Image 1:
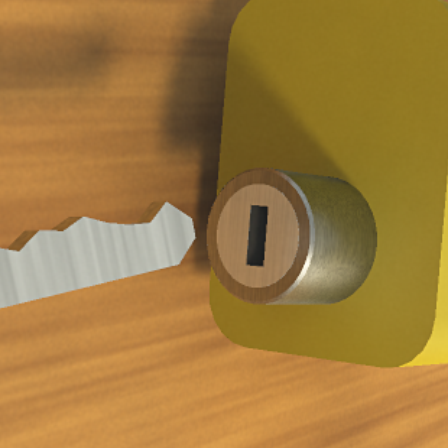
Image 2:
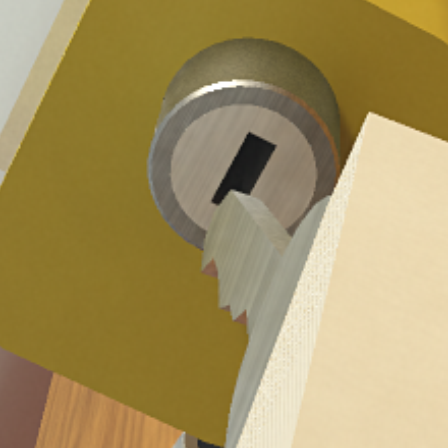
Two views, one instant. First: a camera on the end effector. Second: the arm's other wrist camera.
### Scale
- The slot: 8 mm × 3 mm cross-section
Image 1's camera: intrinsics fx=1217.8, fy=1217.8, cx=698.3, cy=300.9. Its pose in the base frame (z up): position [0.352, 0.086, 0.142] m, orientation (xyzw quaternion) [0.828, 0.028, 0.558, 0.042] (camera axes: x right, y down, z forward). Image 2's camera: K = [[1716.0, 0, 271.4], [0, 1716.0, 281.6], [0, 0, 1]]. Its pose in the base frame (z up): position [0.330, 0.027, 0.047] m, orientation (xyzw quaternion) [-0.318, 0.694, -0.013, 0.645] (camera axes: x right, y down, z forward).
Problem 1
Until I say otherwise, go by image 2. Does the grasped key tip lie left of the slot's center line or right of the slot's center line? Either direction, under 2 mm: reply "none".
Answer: none

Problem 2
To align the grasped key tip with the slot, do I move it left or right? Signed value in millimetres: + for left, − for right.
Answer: -1.0

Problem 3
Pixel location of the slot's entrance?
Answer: (243, 173)

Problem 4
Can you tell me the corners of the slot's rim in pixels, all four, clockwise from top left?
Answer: (248, 131), (277, 145), (238, 215), (210, 201)

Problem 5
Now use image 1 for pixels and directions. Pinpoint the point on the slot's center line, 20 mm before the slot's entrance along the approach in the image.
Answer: (136, 227)

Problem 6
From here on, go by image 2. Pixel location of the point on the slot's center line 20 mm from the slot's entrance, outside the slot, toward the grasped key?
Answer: (231, 262)

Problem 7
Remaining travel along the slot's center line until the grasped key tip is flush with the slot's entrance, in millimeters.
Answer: 13.2 mm

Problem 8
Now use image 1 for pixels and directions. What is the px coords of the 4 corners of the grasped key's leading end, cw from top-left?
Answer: (177, 218), (191, 218), (195, 237), (181, 237)

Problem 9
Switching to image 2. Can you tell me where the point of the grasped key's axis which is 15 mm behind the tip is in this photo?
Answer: (254, 272)

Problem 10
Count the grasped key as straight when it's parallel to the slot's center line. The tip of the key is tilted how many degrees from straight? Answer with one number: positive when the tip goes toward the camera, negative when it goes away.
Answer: -11°

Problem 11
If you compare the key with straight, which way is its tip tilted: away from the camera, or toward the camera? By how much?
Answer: Away from the camera, 11 degrees

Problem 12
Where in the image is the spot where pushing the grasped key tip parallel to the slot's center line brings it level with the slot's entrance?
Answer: (232, 172)

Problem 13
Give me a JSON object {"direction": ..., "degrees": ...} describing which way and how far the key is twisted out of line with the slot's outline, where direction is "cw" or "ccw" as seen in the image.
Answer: {"direction": "ccw", "degrees": 6}

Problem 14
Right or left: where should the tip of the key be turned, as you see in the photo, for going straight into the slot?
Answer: right

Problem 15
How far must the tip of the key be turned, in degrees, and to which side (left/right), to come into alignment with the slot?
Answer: 11 degrees, right

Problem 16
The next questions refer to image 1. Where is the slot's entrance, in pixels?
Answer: (257, 235)

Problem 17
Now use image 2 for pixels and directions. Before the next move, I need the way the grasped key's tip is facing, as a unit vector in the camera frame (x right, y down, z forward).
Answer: [-0.18, -0.26, 0.95]

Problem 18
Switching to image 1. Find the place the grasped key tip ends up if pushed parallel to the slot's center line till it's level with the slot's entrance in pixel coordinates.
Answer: (263, 233)

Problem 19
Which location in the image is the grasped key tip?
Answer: (186, 228)

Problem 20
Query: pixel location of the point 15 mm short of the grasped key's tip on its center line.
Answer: (73, 252)

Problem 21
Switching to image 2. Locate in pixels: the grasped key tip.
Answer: (224, 228)
